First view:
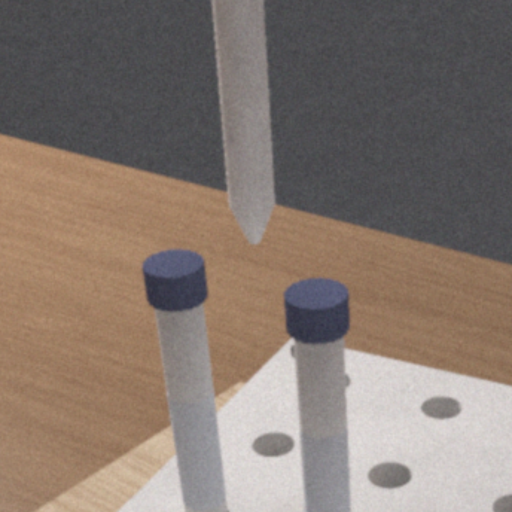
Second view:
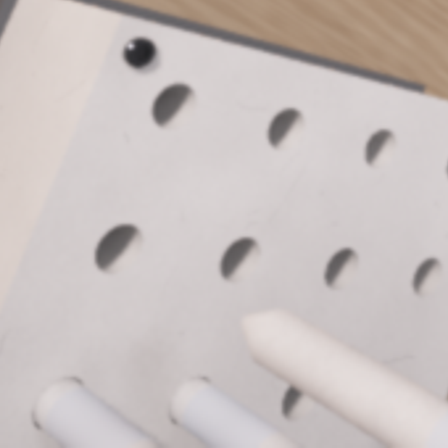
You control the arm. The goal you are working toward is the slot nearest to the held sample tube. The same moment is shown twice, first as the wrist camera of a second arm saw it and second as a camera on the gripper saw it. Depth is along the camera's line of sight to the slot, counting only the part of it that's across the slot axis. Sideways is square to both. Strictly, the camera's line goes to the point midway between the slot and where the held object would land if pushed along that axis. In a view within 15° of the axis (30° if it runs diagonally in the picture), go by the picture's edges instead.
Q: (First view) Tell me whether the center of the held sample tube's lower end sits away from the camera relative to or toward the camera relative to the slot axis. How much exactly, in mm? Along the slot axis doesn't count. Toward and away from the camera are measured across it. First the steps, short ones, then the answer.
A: The first view: tip at [254, 241], slot at [273, 444]
The second view: tip at [247, 321], slot at [119, 248]
Let g be the gap along the axis, d the offset away from the first view's camera, and s the offset to the right in the first view
s ≈ -0.3 mm
In the first view it looks 36.5 mm out along the axis: 0.82 g + 0.57 d = 36.5
In the second view it looks 22.5 mm out along the axis: 0.53 g - 0.66 d + 0.53 s = 22.5
Solving: g = 43.9 mm, d = 0.9 mm
=> Away, 0.9 mm
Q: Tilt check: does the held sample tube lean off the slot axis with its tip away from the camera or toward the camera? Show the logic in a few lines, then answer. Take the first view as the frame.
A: If it were straight, the held sample tube would be seen about 64° from end-on
It's seen about 62° from end-on
Its tail end leans 64 - 62 = 2° toward the camera, so its tip points away from the camera
=> Away
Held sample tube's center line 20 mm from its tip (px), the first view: [247, 133]
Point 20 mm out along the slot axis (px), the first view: [266, 358]
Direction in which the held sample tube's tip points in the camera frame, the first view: [0.01, 0.75, 0.67]
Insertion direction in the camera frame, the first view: [0.03, 0.77, 0.64]
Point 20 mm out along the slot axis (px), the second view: [173, 280]
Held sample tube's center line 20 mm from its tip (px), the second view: [324, 367]
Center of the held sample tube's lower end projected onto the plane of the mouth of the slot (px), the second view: [117, 245]
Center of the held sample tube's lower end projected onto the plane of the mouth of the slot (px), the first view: [271, 442]
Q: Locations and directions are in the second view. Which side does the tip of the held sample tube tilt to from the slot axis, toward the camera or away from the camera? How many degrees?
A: Toward, 2°
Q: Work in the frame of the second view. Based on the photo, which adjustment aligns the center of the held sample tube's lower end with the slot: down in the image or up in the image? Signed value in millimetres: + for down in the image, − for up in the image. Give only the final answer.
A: 0.2
